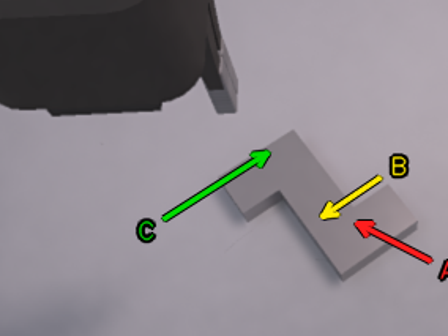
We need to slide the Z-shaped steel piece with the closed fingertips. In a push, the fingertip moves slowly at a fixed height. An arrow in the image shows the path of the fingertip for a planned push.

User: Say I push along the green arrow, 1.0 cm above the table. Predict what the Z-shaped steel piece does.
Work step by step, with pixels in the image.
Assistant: The push goes from (164, 218) to (267, 153).
In the image, it goes mostly right.
The center of mass is at (317, 203).
The push's line passes above the center of mass.
Pushing right, above the center of mass, turns it clockwise.
Answer: It slides, and turns clockwise by about 25° (seen from above).
